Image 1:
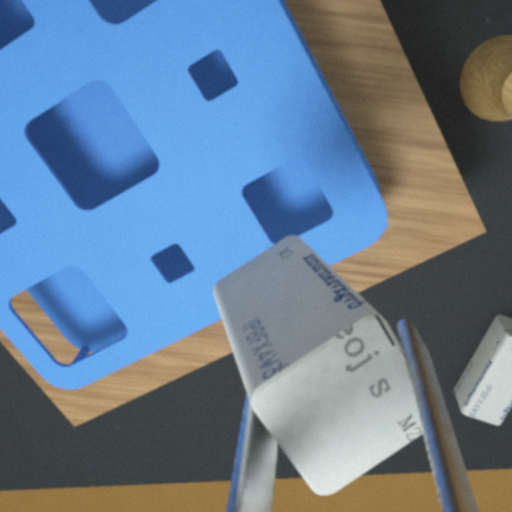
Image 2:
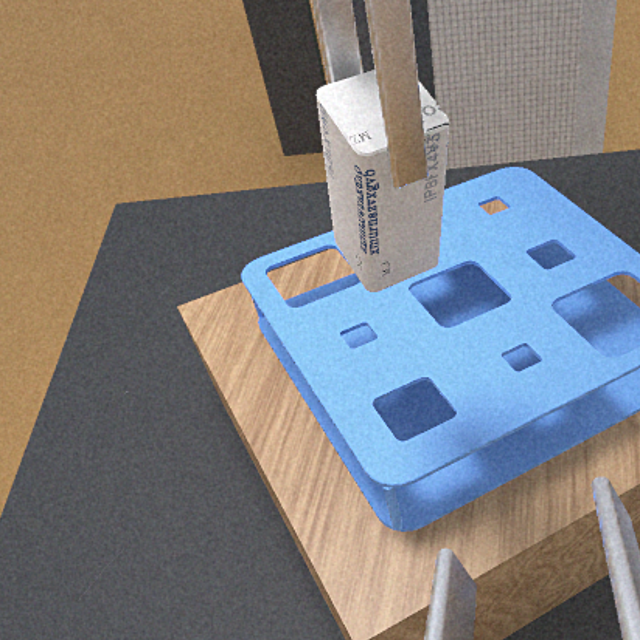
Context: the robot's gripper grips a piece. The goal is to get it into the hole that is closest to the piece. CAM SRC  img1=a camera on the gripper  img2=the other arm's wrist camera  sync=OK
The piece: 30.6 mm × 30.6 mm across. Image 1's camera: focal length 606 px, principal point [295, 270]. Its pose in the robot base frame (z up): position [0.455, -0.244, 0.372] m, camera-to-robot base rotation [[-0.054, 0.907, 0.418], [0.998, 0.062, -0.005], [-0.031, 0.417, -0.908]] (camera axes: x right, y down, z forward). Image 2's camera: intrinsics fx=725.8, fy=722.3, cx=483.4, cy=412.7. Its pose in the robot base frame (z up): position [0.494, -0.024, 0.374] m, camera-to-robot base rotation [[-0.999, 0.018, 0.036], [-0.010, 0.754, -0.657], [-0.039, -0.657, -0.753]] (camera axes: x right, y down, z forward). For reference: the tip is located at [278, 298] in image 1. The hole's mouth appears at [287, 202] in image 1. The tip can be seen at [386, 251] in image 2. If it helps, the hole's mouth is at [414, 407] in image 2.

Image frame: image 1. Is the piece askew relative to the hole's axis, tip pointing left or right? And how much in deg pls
Left, 14 degrees
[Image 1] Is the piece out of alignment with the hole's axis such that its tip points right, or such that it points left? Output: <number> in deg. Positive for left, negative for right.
14
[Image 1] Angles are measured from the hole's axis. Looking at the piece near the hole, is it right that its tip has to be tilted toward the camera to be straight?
Yes
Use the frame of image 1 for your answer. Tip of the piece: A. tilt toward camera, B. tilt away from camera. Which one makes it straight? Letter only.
A
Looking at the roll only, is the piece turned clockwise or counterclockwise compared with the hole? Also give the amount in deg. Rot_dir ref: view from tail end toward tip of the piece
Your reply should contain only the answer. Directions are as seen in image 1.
0 degrees
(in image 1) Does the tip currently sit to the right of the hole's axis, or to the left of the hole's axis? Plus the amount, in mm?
Right, 1 mm
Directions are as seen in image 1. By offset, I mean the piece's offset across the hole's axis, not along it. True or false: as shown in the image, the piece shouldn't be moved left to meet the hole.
False
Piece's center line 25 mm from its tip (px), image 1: [298, 329]
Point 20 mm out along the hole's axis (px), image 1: [285, 218]
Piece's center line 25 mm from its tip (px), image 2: [385, 205]
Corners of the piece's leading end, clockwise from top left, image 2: [333, 237], [402, 210], [440, 264], [370, 294]
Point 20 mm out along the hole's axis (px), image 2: [409, 378]
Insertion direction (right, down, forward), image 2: [0.04, 0.66, 0.75]
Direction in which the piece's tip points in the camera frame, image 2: [-0.10, 0.44, 0.89]
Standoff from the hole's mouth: 91 mm
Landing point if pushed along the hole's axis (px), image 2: [413, 409]
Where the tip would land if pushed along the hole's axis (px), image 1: [290, 203]
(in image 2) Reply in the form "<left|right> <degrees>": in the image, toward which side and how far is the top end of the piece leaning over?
right 5
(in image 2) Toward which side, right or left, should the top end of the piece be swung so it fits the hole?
left
